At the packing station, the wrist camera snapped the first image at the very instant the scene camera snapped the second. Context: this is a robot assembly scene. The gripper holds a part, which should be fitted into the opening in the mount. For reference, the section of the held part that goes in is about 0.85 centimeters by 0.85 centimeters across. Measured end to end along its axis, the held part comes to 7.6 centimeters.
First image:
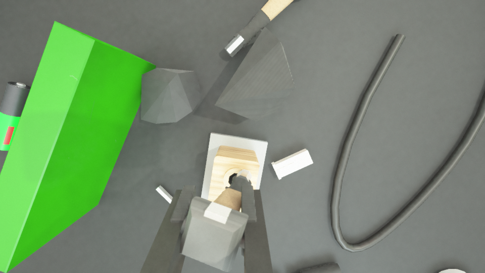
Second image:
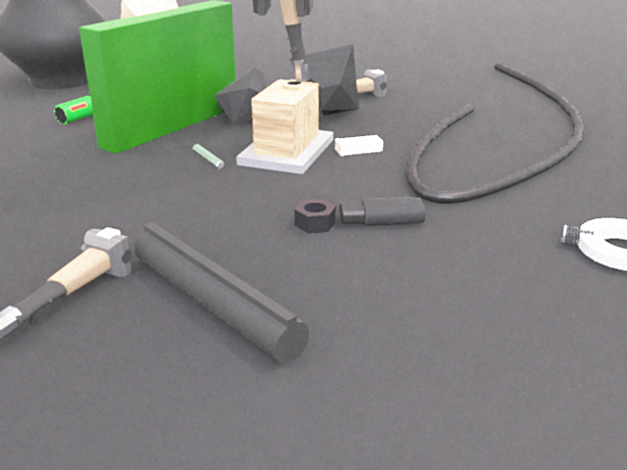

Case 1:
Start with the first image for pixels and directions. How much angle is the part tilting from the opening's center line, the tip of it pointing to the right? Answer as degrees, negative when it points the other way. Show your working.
Tip at (244, 176)
50 mm back along its center line: (226, 209)
If it were straight, that would be at (248, 213)
The difference has a component of 21.8 px to the left
At about 2.39 px/mm, that's 21.8 / 2.39 = 9.1 mm
Its rear end leans asin(9.1 / 50) = 10° that way, so its tip points to the right
So: +10

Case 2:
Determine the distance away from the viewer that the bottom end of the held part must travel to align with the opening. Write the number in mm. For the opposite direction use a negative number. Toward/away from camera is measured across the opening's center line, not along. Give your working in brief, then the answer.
The first image: tip at (244, 176), opening at (236, 180)
The second image: tip at (303, 80), opening at (294, 83)
Let g be the gap along the axis, d the offset away from the first image's camera, and s the offset to the right in the first image
s ≈ 5.5 mm
In the first image it looks -2.8 mm out along the axis: 0.33 g + 0.94 d - 0.05 s = -2.8
In the second image it looks 1.8 mm out along the axis: 0.96 g - 0.27 d - 0.04 s = 1.8
Solving: g = 1.2 mm, d = -3.1 mm
So: +3.1

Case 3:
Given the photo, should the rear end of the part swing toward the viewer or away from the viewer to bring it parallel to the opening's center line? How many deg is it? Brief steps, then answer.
Tip at (244, 176)
50 mm back along its center line: (226, 209)
If it were straight, that would be at (248, 213)
The difference has a component of 4.4 px toward the viewer
At about 2.26 px/mm, that's 4.4 / 2.26 = 1.9 mm
Its rear end leans asin(1.9 / 50) = 2° that way, so its tip points away from the viewer
So: 2 deg away

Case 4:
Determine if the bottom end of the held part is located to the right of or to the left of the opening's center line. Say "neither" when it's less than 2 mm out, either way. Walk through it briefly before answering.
Tip at (244, 176), opening at (236, 180)
Gap along the axis ≈ 1.2 mm
Pushed straight in, it lands at (244, 175)
Its miss has a component of 8.8 px to the right
Scale that way ≈ 1.59 px/mm
Offset = 8.8 / 1.59 = 5.5 mm
So: Right

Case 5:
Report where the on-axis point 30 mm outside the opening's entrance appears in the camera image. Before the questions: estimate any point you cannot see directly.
(235, 200)

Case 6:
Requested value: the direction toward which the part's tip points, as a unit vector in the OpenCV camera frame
[0.17, -0.11, 0.98]

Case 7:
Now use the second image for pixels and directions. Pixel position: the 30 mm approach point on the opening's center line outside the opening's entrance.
(293, 36)

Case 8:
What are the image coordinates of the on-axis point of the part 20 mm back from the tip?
(297, 49)

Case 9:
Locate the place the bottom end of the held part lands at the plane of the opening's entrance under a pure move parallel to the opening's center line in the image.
(303, 82)

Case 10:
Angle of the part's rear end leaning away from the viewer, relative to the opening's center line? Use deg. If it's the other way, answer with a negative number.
+4

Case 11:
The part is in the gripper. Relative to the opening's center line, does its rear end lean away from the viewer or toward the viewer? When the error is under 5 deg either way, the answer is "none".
none

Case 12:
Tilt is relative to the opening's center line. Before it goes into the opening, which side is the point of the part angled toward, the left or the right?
It's angled toward the right.

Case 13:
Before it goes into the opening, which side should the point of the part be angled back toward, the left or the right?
It should be angled back toward the left.
